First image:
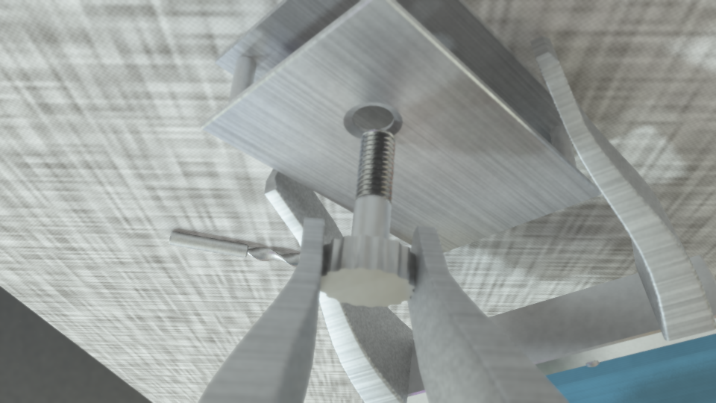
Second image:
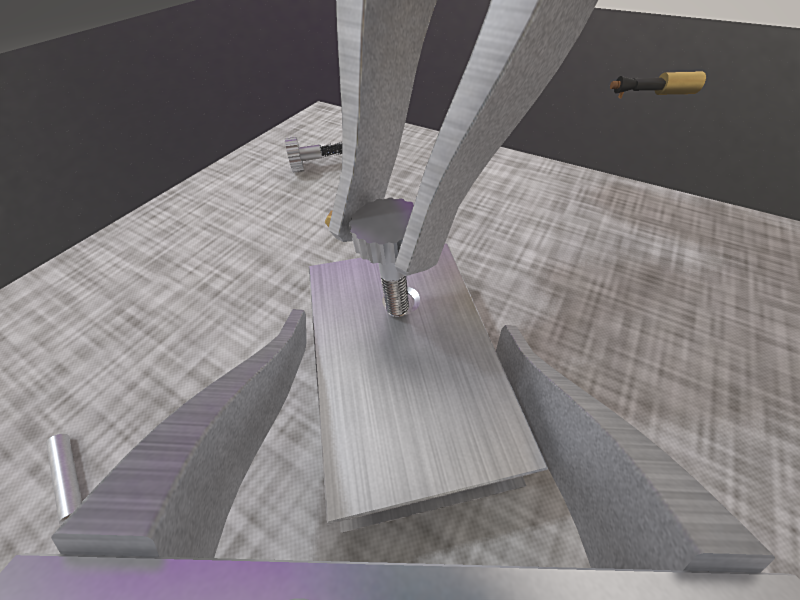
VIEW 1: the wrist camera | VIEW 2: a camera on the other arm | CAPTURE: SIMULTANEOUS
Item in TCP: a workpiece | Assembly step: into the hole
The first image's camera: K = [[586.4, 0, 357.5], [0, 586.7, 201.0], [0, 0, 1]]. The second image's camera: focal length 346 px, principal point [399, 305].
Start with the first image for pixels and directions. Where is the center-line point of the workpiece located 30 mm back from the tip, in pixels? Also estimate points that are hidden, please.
[368, 258]
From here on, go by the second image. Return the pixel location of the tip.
[397, 308]
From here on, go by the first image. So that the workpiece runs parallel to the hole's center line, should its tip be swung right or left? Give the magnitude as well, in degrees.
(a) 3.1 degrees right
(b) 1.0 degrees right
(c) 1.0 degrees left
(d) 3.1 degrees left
d
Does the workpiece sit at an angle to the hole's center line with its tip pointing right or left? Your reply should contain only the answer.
Right
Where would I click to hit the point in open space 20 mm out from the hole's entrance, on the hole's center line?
[371, 199]
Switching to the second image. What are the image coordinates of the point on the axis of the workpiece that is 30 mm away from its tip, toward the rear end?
[388, 239]
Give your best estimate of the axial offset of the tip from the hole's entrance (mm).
1 mm
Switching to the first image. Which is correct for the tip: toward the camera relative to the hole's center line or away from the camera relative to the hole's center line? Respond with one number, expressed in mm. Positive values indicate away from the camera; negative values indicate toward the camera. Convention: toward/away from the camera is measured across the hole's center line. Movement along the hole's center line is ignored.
4
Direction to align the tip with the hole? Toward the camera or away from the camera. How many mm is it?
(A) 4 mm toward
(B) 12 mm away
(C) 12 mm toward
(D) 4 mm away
A
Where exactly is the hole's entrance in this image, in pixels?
[372, 122]
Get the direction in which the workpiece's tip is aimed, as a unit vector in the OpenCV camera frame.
[0.08, -0.85, 0.52]
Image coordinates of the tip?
[378, 138]
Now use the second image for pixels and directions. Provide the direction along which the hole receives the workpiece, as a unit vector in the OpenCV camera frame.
[0.02, 0.62, 0.79]
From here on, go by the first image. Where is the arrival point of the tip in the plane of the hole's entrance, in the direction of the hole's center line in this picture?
[378, 135]
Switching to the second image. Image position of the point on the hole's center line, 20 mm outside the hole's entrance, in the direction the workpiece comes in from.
[400, 258]
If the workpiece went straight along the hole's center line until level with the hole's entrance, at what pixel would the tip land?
[397, 310]
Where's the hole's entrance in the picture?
[401, 299]
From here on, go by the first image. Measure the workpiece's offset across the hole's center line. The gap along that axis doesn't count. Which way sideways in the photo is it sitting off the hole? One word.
right
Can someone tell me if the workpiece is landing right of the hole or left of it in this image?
It's landing right of it.
